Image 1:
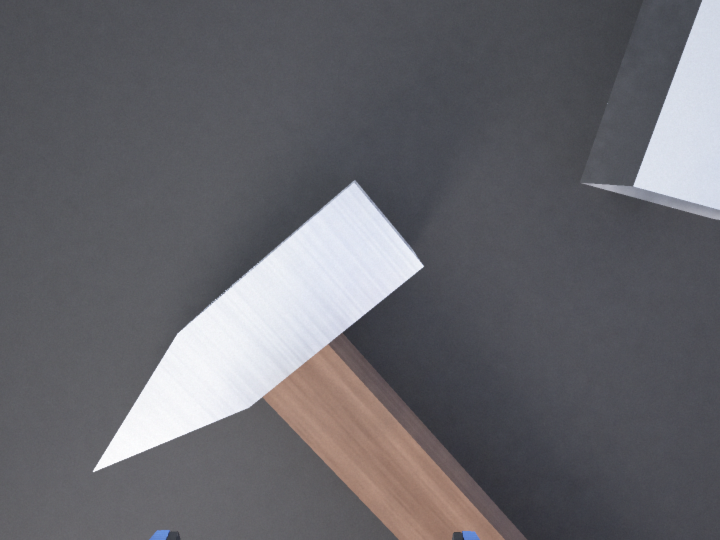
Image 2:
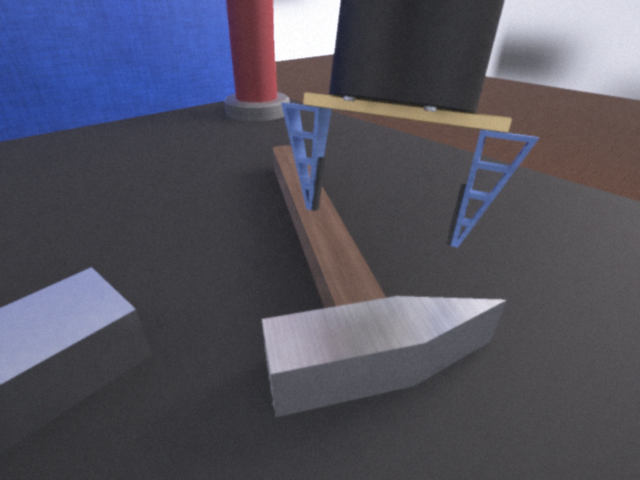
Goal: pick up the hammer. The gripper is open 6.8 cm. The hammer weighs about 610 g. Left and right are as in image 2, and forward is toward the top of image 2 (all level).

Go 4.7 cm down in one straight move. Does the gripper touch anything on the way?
Yes.
